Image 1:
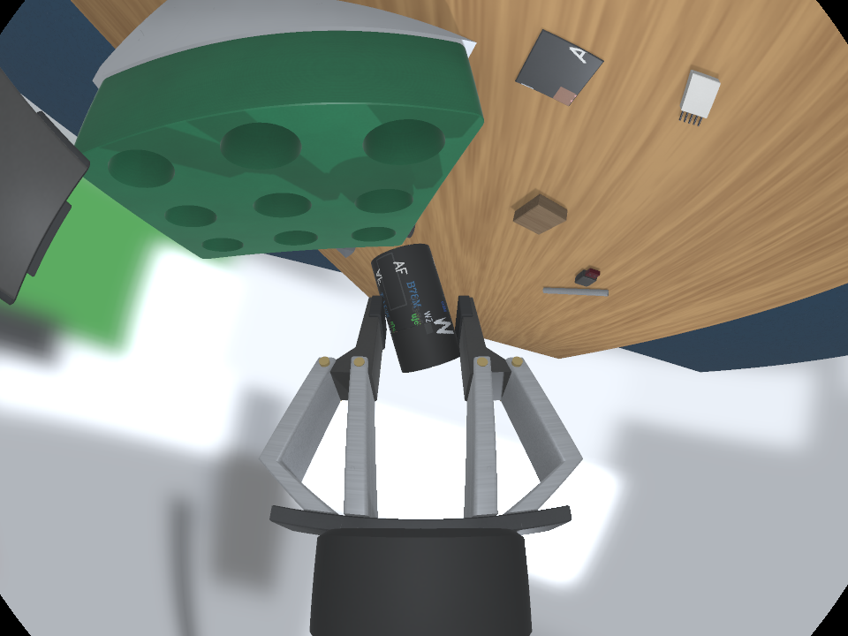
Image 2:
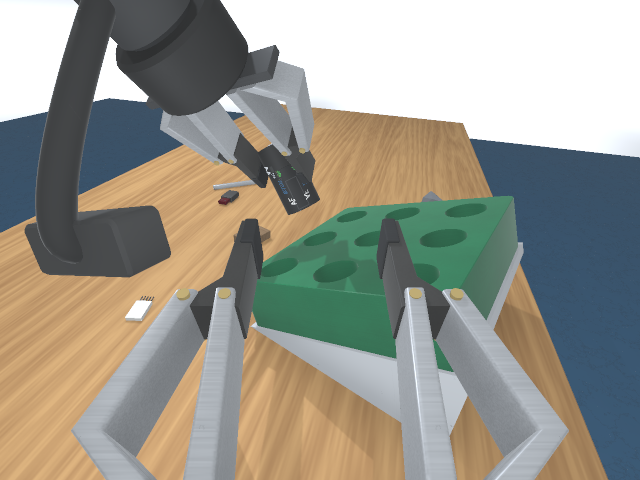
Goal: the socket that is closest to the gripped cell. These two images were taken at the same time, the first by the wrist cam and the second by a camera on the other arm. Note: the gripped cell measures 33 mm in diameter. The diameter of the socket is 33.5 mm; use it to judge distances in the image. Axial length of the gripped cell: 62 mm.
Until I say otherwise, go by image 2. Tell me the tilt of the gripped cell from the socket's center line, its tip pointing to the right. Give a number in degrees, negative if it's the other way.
+9.8

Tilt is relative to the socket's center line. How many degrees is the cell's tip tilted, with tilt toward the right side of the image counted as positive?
9.8°

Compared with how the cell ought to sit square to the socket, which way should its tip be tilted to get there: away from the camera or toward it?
Away from the camera

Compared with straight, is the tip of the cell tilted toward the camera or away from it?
The tip is tilted 5.9° toward the camera.

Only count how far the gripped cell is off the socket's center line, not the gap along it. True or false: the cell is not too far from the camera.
False

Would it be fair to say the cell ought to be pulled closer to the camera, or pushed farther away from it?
pulled

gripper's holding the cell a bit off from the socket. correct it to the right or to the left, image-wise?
to the right

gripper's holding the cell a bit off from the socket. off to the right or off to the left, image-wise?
to the left
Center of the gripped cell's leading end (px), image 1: (400, 254)
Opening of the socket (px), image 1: (384, 202)
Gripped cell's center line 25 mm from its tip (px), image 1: (412, 298)
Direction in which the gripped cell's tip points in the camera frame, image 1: [-0.28, -0.96, 0.05]
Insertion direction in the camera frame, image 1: [-0.09, -0.99, 0.06]
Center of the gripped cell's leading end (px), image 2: (304, 207)
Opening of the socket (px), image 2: (320, 238)
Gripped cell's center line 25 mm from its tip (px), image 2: (292, 182)
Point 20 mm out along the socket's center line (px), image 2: (314, 218)
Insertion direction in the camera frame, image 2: [0.26, 0.91, 0.31]
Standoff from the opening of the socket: 32 mm
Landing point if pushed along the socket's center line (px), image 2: (313, 239)
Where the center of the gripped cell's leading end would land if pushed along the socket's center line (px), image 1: (396, 200)
